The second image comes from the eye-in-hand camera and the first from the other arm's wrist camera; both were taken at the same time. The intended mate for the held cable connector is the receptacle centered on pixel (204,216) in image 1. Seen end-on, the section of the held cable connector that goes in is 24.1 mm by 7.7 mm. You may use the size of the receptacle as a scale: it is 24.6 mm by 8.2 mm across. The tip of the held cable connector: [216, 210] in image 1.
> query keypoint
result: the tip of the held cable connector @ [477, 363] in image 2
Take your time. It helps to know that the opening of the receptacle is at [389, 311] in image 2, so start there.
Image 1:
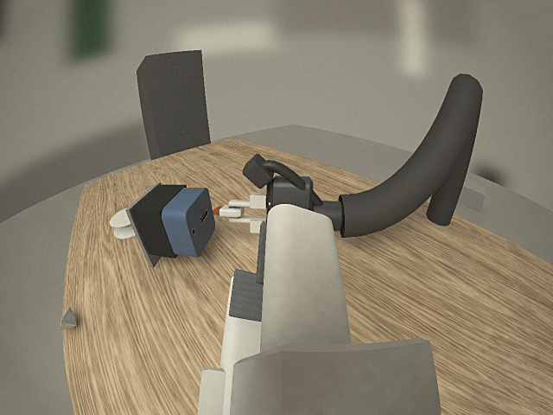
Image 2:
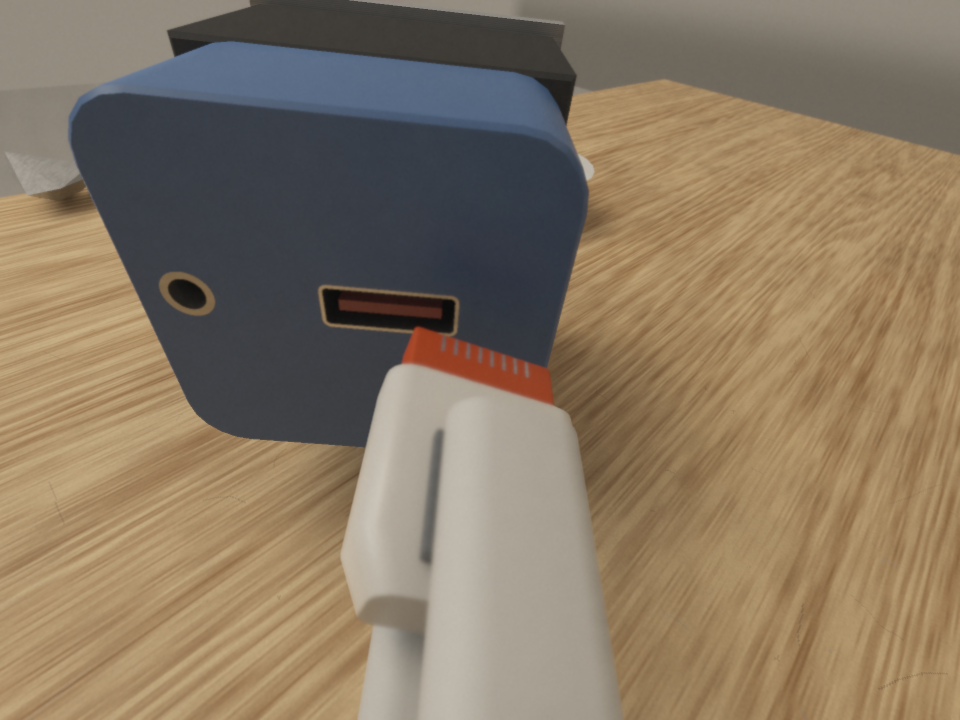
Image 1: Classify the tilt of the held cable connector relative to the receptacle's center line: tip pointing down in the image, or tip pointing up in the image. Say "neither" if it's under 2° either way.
neither

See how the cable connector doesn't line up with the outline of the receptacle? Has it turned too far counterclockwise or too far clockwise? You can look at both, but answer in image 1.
clockwise

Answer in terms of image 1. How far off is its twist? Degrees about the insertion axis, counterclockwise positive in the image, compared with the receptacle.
-17.1

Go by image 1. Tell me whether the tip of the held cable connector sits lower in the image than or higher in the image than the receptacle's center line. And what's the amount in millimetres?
Higher, 9 mm

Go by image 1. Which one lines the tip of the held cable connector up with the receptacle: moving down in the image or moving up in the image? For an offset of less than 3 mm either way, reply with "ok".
Down

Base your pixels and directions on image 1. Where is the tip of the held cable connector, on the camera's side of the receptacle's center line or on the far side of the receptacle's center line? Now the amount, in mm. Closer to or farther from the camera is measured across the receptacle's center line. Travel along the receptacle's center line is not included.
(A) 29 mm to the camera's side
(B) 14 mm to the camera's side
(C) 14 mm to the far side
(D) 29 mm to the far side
C

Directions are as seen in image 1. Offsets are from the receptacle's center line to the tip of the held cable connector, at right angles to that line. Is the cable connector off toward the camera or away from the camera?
away from the camera
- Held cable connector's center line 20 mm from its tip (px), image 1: [228, 210]
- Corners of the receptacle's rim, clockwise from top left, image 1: [206, 209], [207, 214], [201, 223], [200, 218]
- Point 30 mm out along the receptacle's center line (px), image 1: [223, 217]
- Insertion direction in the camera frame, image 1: [-0.99, -0.03, 0.13]
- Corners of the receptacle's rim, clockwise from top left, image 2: [321, 287], [456, 299], [453, 334], [326, 323]
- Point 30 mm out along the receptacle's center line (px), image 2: [356, 436]
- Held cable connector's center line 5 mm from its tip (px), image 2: [476, 384]
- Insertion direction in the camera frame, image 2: [0.02, -0.67, 0.74]
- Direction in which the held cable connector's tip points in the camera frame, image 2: [0.02, -0.69, 0.73]
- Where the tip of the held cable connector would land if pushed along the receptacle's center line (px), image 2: [478, 317]
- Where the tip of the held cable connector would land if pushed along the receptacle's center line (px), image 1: [208, 209]

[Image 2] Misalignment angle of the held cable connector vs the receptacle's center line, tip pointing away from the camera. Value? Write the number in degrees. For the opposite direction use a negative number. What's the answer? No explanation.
-1.2
